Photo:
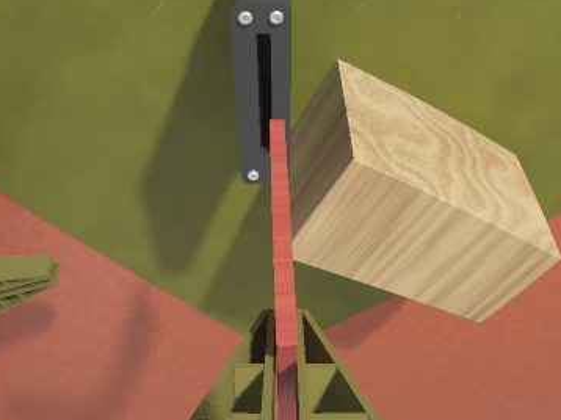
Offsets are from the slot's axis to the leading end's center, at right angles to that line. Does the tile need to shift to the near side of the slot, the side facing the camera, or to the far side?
near
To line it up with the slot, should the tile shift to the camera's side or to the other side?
the camera's side
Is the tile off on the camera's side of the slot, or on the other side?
the other side
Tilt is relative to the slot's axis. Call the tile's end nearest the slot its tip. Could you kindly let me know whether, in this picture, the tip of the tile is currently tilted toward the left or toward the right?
The tip is tilted toward the left.
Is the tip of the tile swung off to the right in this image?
No.
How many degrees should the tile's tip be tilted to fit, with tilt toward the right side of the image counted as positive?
2°
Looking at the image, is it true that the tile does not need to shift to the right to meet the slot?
Yes
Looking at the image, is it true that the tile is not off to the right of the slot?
No
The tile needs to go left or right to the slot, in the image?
Left
